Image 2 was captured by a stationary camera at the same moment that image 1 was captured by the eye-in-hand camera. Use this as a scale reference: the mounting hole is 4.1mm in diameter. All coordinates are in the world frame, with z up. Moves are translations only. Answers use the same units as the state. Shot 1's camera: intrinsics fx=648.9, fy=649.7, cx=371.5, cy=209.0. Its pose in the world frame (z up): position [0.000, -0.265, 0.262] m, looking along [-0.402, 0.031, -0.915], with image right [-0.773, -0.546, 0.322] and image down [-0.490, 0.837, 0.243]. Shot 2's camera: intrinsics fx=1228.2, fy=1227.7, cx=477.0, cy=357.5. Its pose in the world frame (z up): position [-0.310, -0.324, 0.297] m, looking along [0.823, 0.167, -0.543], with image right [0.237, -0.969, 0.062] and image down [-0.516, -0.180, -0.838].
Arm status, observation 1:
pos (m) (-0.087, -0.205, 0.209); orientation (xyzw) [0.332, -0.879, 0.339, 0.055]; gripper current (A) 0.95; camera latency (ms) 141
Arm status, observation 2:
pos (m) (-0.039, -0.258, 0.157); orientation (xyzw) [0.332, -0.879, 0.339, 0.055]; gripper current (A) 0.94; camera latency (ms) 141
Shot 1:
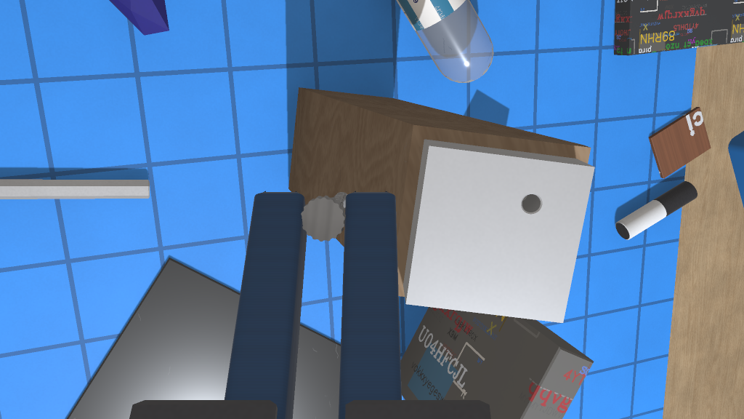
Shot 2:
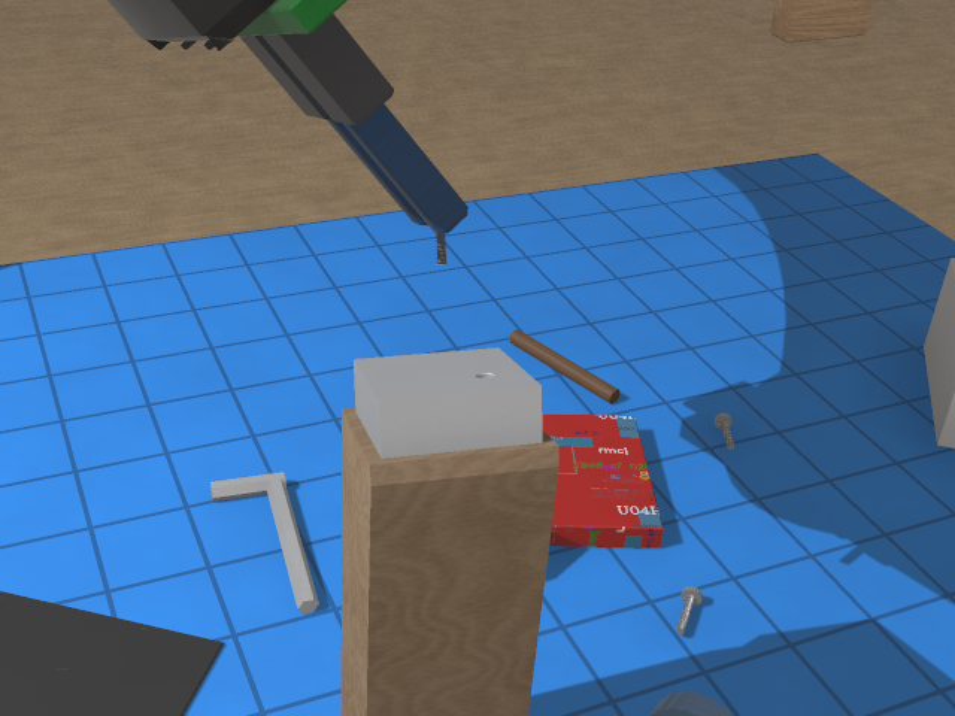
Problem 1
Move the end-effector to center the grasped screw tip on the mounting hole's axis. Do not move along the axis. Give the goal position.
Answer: (-0.073, -0.276, 0.170)
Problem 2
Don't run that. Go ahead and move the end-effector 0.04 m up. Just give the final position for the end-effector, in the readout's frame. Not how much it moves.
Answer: (-0.039, -0.258, 0.197)
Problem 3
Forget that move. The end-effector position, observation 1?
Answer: (-0.087, -0.205, 0.209)
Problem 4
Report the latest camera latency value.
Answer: 141 ms
